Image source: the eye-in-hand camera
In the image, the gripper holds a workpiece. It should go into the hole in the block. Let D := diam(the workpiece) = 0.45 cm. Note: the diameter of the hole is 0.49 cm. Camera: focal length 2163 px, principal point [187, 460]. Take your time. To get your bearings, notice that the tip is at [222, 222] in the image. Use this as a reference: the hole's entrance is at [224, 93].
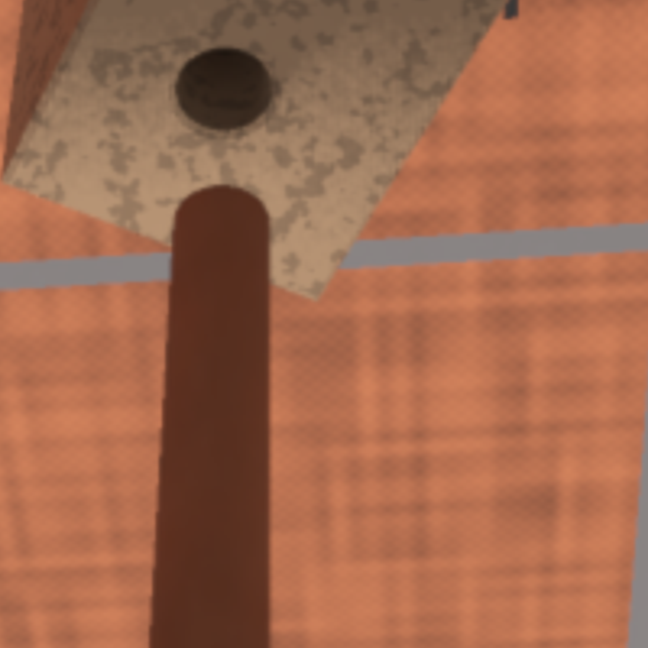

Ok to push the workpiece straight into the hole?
Yes. It's lined up and straight, so push it straight in.
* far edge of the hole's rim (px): [224, 134]
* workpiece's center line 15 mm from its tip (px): [215, 439]
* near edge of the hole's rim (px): [223, 50]
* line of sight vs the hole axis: 32°
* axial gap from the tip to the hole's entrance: 10.9 mm
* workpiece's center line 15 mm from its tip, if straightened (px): [223, 439]
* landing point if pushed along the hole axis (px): [221, 93]
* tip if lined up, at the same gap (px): [225, 222]
